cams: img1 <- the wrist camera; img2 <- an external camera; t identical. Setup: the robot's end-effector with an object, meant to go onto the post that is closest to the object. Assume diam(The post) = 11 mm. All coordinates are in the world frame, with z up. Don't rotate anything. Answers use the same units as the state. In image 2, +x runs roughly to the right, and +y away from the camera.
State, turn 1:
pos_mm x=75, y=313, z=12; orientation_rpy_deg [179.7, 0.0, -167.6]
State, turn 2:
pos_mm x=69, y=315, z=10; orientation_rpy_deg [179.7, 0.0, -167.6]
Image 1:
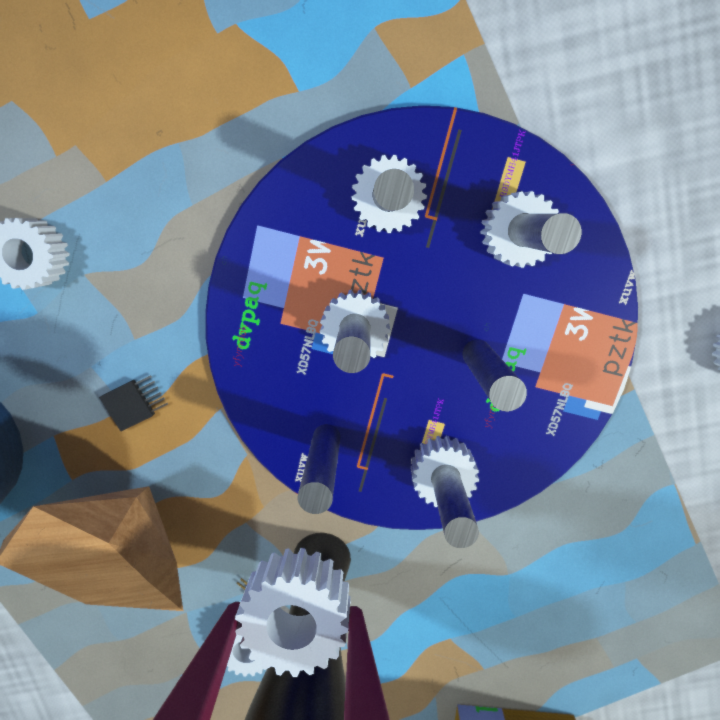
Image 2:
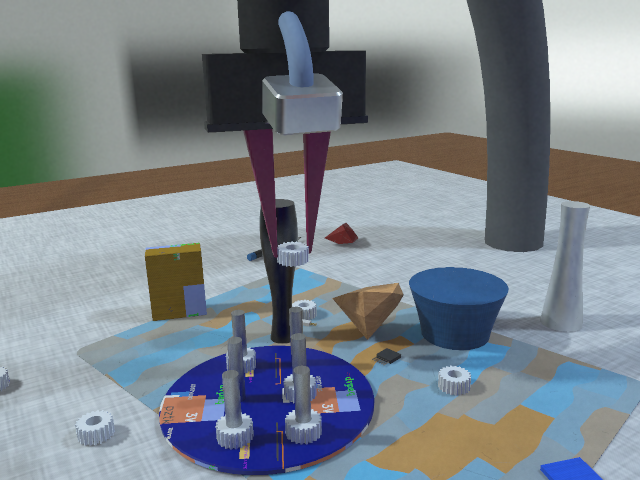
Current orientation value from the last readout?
[179.7, 0.0, -167.6]
